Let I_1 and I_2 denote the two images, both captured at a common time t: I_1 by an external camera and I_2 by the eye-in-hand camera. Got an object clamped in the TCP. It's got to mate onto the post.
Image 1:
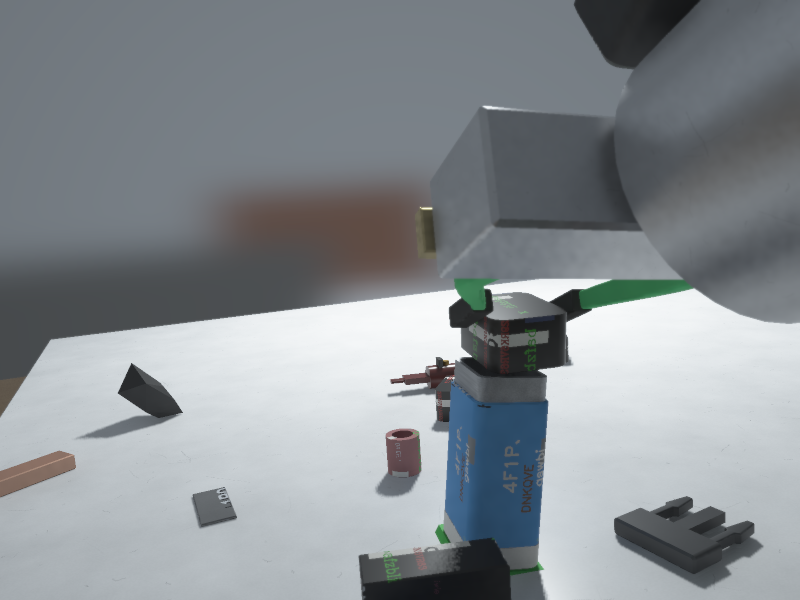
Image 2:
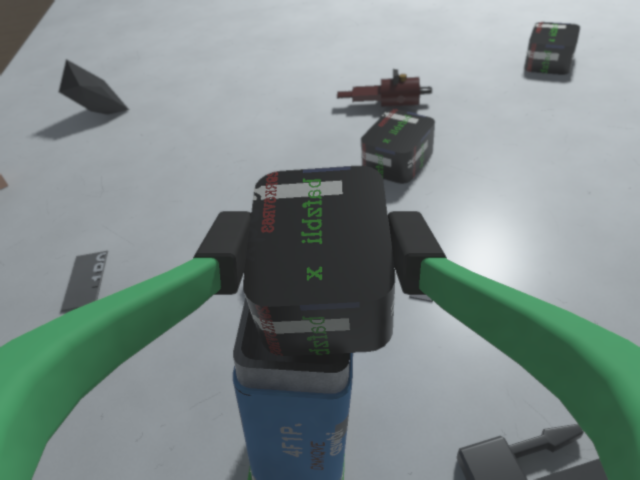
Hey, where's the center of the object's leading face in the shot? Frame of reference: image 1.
(510, 354)
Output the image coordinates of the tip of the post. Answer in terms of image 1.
(498, 366)
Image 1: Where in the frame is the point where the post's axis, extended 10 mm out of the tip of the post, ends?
(500, 343)
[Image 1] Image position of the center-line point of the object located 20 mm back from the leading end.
(511, 309)
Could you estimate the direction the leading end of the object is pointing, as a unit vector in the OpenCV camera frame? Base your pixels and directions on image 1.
[0.03, 0.97, 0.24]
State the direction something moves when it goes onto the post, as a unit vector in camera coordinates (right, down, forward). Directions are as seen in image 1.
[-0.04, 0.99, 0.12]
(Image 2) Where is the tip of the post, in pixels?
(297, 307)
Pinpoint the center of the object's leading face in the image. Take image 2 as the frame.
(325, 282)
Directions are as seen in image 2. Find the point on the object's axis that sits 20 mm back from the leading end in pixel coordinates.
(319, 233)
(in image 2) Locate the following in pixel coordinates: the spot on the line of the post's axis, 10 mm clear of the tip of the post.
(296, 282)
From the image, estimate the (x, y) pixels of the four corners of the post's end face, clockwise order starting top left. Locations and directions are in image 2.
(255, 252), (352, 258), (349, 374), (229, 366)
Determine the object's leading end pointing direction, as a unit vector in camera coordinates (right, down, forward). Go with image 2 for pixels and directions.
[0.09, 0.65, 0.75]
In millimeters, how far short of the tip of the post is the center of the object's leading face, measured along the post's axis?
4 mm
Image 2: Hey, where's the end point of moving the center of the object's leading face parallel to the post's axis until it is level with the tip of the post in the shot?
(325, 292)
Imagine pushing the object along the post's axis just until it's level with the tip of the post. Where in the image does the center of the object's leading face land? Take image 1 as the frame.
(510, 363)
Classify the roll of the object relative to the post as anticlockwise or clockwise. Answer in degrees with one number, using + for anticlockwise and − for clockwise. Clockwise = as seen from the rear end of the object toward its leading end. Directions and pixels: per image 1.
4
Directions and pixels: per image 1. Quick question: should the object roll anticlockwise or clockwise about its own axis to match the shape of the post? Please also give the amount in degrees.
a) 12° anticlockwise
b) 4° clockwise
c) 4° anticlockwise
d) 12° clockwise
b
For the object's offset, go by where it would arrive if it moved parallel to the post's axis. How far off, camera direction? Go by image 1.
8 mm too far from the camera.
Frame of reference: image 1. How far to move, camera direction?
8 mm toward the camera.
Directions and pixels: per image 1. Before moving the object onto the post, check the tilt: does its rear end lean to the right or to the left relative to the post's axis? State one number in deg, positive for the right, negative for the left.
-3
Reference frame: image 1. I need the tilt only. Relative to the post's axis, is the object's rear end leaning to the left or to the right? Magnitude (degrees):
left, 3°
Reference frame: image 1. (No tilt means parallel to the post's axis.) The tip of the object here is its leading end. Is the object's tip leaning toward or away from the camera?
It's leaning away from the camera.
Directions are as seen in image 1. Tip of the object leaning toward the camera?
No
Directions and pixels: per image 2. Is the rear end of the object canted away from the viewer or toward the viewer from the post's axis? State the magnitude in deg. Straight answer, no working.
toward, 5°
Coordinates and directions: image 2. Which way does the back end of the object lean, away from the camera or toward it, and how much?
Toward the camera, 5 degrees.
